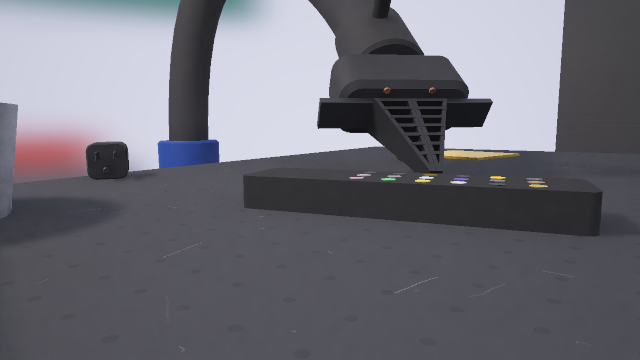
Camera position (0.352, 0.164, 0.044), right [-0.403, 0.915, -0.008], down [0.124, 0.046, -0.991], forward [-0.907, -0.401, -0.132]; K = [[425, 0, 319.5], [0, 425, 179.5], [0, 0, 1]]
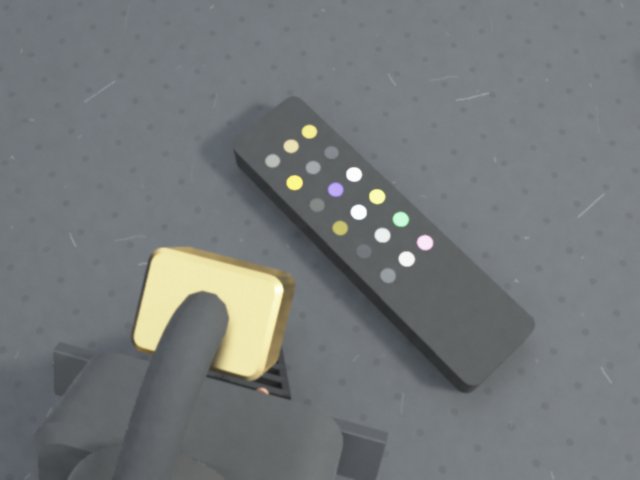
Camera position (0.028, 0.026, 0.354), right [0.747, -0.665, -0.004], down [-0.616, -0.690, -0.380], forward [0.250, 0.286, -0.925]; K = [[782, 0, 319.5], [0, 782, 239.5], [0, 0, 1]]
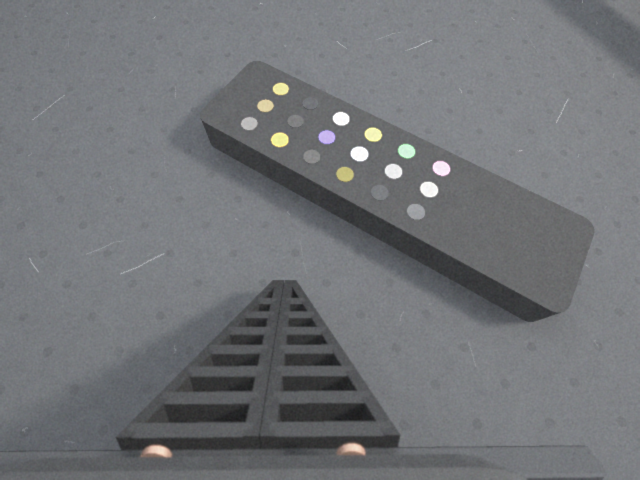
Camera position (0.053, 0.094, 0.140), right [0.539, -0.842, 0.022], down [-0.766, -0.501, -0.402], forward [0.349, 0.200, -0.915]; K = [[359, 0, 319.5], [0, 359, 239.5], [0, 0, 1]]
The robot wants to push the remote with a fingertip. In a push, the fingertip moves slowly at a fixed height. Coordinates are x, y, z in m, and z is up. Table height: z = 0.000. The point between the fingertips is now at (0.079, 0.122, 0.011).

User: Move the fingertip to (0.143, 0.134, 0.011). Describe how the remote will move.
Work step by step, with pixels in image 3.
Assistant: The push goes from (284, 289) to (345, 155).
In image 3, it goes mostly up.
The center of mass is at (381, 178).
The push's line passes left of the center of mass.
Pushing up, left of the center of mass, turns it clockwise.
Answer: It slides, and turns clockwise by about 20° (seen from above).
